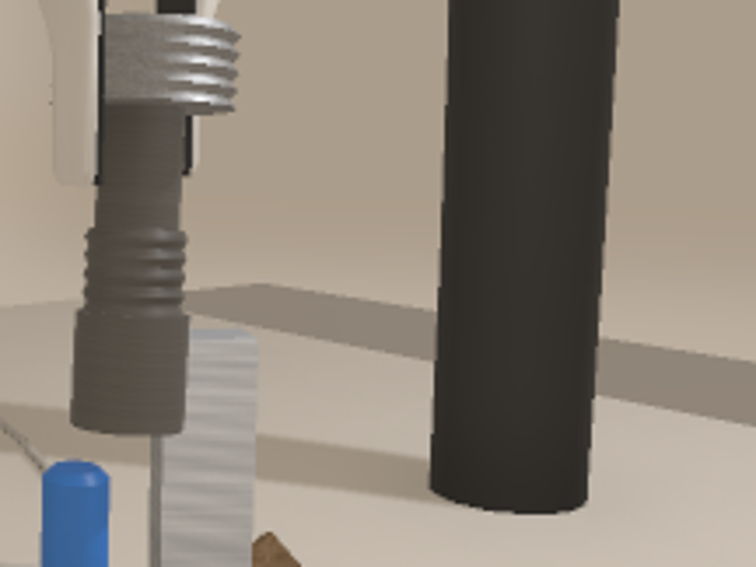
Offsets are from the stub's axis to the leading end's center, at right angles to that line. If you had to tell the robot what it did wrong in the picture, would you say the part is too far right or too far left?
I'd say it's too far right.

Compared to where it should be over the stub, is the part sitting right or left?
right

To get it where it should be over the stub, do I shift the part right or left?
left

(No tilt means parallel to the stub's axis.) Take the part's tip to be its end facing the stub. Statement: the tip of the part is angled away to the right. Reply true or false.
false

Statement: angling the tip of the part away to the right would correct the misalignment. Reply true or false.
true

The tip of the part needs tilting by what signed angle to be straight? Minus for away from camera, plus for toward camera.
-6°

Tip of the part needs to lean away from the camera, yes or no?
Yes

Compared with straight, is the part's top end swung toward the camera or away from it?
The top end is swung away from the camera.
